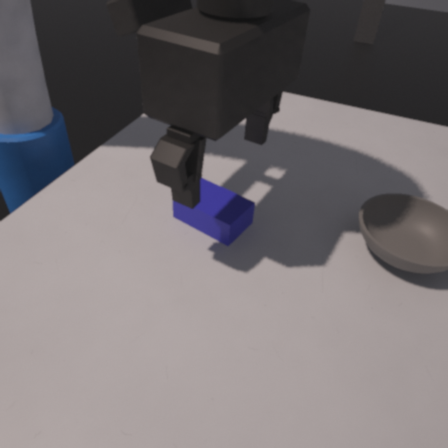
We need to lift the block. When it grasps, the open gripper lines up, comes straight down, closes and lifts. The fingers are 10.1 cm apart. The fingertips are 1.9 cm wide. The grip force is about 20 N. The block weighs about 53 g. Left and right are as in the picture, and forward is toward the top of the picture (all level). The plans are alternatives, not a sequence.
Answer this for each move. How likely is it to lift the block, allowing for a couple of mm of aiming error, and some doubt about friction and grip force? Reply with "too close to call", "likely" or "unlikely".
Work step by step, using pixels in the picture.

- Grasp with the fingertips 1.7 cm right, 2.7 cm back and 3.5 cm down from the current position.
Open fingertips: (209, 256) and (268, 191)
Their height above the table: 1.9 cm
Way in: clear.
The fingers overlap it by 0.5 cm from their tips.
Width at the pads: 3.9 cm
Once gripped, the pads press on it head-on.
Weight: about 53 g
Center of mass: (213, 209), 2.8 cm horizontally from the middle of where it's gripped
The pads can hold that.
Answer: likely

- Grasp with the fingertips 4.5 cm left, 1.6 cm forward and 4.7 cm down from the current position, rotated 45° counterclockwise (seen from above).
Open fingertips: (166, 168) and (183, 233)
Their height above the table: 0.7 cm
Way in: clear.
The fingers overlap it by 1.7 cm from their tips.
They only catch its edge, so the first finger pushes it aside.
Answer: unlikely
